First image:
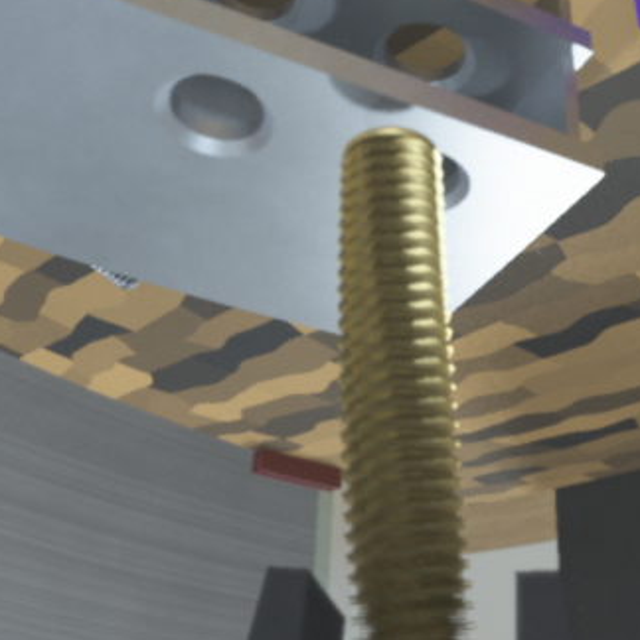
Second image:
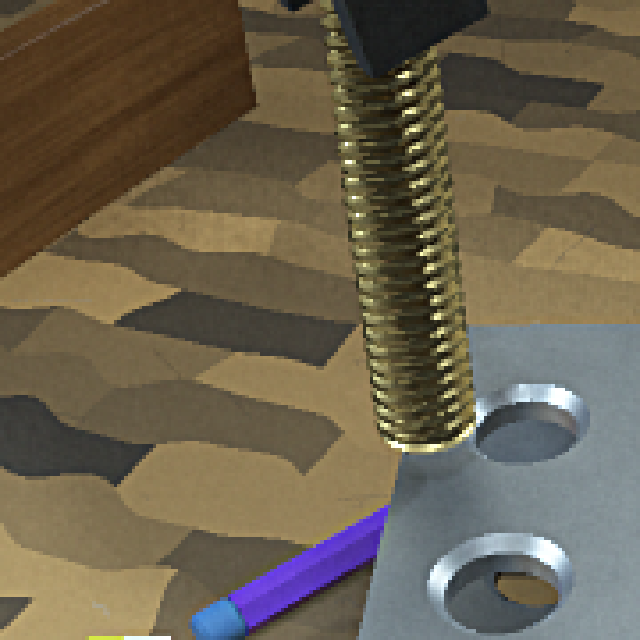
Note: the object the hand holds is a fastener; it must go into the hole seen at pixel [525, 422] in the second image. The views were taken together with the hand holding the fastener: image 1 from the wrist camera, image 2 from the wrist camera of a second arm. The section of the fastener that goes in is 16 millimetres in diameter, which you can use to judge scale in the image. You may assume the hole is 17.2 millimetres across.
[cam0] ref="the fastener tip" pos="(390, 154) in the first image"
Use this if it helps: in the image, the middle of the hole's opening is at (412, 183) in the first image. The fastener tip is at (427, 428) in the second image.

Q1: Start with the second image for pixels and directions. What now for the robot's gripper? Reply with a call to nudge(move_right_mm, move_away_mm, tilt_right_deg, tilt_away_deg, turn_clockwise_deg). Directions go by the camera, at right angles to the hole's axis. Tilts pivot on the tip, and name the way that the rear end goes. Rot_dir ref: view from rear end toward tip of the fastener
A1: nudge(15.4, 6.7, -1, -6, 0)
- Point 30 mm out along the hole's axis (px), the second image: (508, 264)
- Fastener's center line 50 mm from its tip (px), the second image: (390, 125)
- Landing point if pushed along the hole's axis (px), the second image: (433, 461)
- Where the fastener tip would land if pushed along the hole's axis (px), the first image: (393, 122)
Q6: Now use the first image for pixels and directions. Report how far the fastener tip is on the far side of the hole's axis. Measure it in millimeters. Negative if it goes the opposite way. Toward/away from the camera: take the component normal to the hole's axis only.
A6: -16.3
